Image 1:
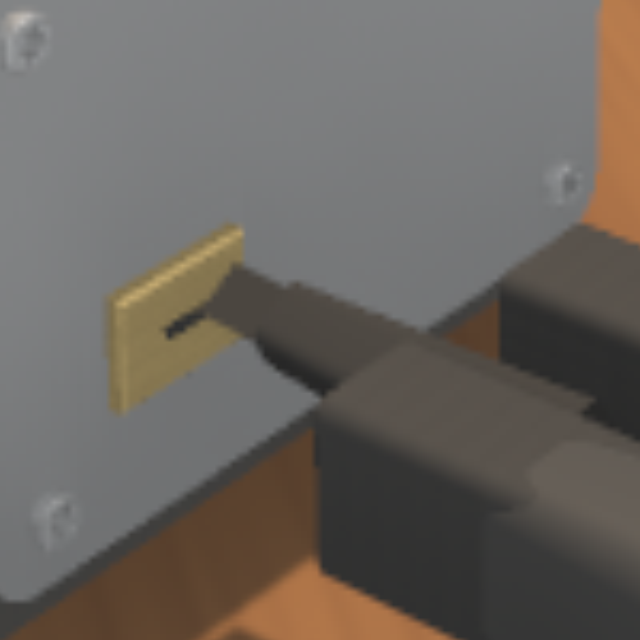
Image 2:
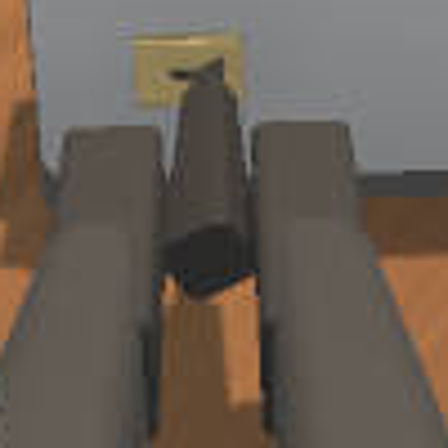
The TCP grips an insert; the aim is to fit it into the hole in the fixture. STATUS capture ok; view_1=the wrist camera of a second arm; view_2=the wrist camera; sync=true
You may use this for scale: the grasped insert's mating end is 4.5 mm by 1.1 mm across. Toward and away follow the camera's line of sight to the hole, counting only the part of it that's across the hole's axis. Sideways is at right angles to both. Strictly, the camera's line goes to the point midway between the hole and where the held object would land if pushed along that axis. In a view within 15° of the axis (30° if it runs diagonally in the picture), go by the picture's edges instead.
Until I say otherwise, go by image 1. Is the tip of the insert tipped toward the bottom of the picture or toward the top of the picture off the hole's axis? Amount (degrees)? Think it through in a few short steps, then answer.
Tip at (219, 291)
10 mm back along its center line: (328, 345)
If it were straight, that would be at (328, 340)
The difference has a component of 5.2 px toward the bottom of the picture
At about 14.91 px/mm, that's 5.2 / 14.91 = 0.3 mm
Its tail end leans asin(0.3 / 10) = 2° that way, so its tip points toward the top of the picture
So: Up, 2 deg

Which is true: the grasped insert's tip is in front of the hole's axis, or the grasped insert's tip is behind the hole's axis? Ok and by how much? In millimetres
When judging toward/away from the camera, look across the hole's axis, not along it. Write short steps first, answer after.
Image 1: tip at (219, 291), hole at (186, 321)
Image 2: tip at (209, 66), hole at (189, 74)
Let g be the gap along the axis, d the offset away from image 1's camera, and s the offset downward in image 1
s ≈ -2.8 mm
In image 1 it looks 1.2 mm out along the axis: 0.81 g + 0.59 d = 1.2
In image 2 it looks 2.3 mm across the axis (right is positive): 0.79 d - 0.62 s = 2.3
Solving: g = 1.0 mm, d = 0.7 mm
So: Behind, 0.7 mm

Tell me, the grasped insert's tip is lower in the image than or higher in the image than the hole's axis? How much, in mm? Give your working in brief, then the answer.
Tip at (219, 291), hole at (186, 321)
Gap along the axis ≈ 0.9 mm
Pushed straight in, it lands at (209, 287)
Its miss has a component of 40.8 px toward the top of the picture
Scale that way ≈ 14.55 px/mm
Offset = 40.8 / 14.55 = 2.8 mm
So: Higher, 2.8 mm
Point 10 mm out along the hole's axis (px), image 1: (295, 371)
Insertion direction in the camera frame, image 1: [-0.78, -0.26, 0.57]
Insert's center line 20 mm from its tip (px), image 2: (209, 183)
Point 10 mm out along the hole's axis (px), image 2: (188, 126)
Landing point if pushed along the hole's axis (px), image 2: (209, 62)

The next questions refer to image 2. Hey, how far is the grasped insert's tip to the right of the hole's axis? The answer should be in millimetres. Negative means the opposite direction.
2.4

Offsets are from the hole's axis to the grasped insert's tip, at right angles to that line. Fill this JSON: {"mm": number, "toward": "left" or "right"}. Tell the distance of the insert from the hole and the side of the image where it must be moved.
{"mm": 2.4, "toward": "left"}
